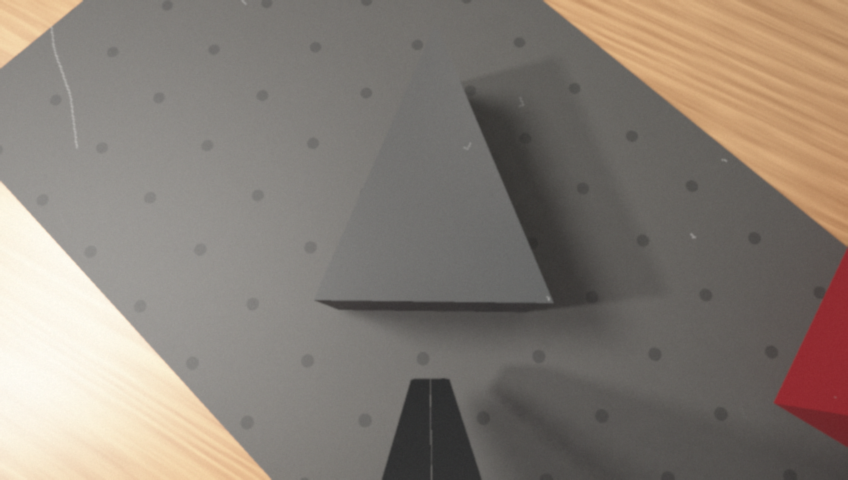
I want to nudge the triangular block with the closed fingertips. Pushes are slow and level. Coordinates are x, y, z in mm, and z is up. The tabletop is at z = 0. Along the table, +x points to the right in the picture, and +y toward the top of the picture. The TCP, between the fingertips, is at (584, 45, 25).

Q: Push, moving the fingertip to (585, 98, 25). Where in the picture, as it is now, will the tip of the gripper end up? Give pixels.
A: (433, 218)

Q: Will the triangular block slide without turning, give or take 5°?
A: Yes.
